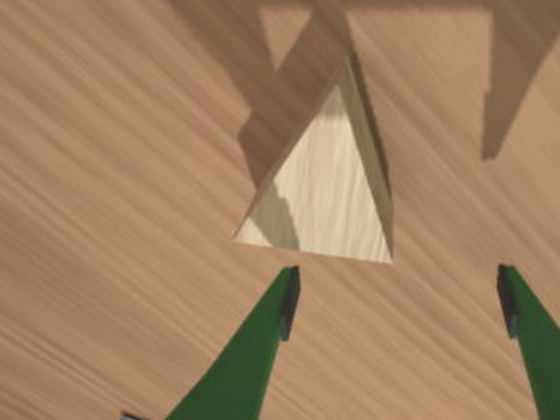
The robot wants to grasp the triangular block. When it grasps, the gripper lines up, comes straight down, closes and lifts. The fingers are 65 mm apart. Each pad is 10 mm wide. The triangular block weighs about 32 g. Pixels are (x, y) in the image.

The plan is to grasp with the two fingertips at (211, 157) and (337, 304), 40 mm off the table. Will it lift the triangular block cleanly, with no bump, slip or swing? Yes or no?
No
